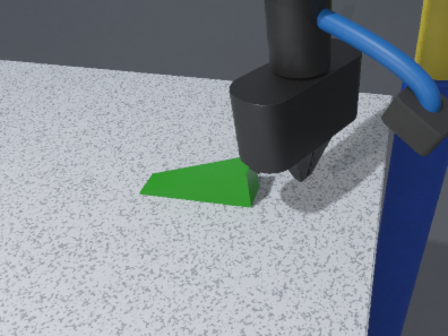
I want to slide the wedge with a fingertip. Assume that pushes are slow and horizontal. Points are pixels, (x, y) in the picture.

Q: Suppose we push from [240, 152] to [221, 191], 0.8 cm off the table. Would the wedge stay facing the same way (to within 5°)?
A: No.
